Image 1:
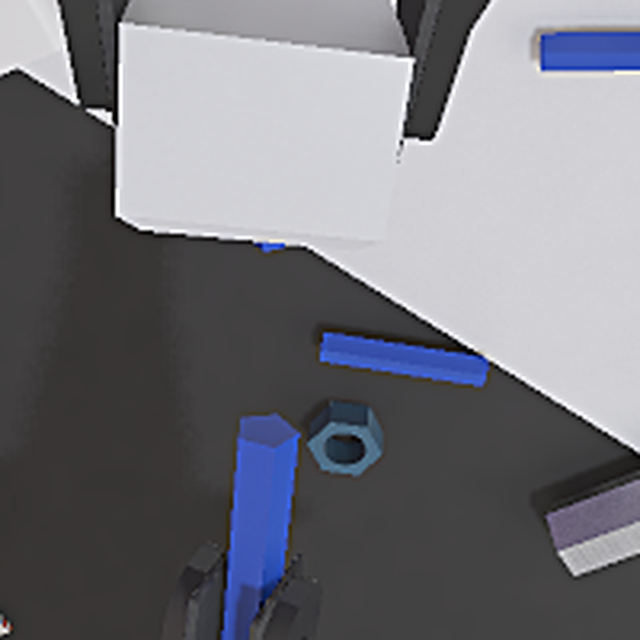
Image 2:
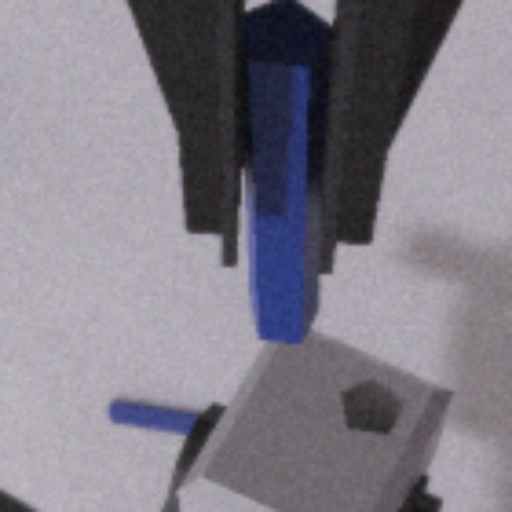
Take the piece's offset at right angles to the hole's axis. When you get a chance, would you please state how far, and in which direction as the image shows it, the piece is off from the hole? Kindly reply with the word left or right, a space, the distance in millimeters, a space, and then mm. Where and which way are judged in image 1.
right 8.5 mm
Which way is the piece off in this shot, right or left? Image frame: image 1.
It's off to the right.
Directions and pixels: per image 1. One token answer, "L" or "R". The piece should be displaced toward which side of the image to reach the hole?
L
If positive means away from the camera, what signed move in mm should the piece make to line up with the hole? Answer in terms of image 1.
+9.1 mm
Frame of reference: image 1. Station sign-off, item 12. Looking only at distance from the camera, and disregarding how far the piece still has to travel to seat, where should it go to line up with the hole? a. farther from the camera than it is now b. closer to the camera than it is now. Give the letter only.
a
